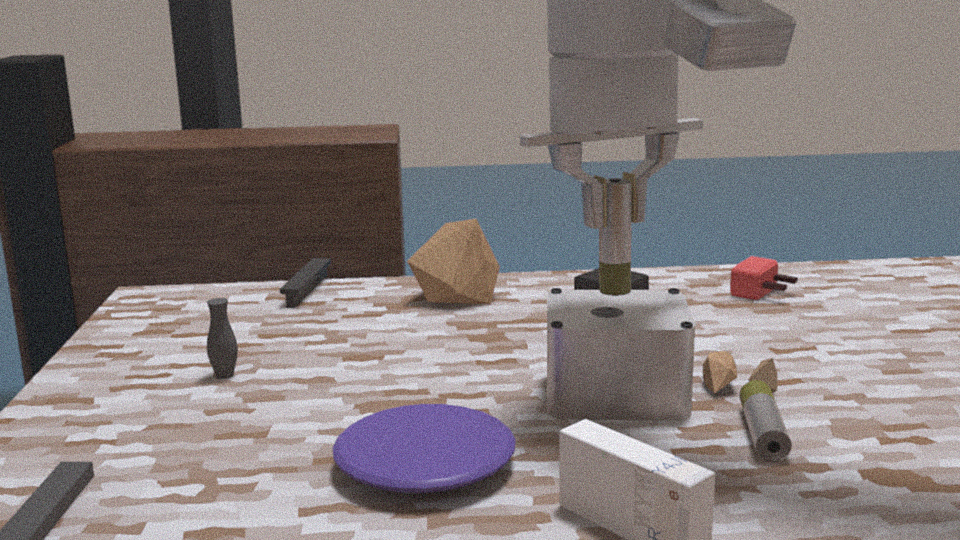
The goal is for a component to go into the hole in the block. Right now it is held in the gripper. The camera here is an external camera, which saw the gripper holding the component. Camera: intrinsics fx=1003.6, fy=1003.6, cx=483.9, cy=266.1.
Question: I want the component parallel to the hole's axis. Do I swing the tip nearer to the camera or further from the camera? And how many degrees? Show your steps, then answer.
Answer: If it were straight, the component would be seen about 72° from end-on
It's seen about 74° from end-on
Its top leans 74 - 72 = 2° further from the camera, so its tip points nearer to the camera
=> 2° further
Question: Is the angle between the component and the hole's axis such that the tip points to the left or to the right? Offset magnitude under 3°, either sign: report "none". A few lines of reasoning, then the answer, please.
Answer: Tip at (615, 291)
50 mm back along its center line: (615, 207)
If it were straight, that would be at (616, 207)
The difference has a component of 1.6 px to the left
At about 1.78 px/mm, that's 1.6 / 1.78 = 0.9 mm
Its top leans asin(0.9 / 50) = 1° that way, so its tip points to the right
=> none
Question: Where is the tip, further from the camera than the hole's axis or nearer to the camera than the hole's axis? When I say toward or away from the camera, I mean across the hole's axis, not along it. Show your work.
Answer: Tip at (615, 291), hole at (606, 312)
Gap along the axis ≈ 11.0 mm
Pushed straight in, it lands at (614, 309)
Its miss has a component of 2.8 px further from the camera
Scale that way ≈ 0.56 px/mm
Offset = 2.8 / 0.56 = 5.0 mm
=> Further
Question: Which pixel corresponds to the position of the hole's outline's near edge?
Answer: (606, 317)
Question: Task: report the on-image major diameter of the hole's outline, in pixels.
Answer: 33
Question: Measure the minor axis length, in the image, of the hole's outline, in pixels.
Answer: 11
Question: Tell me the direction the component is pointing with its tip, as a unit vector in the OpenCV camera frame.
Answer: [0.03, 0.97, 0.26]
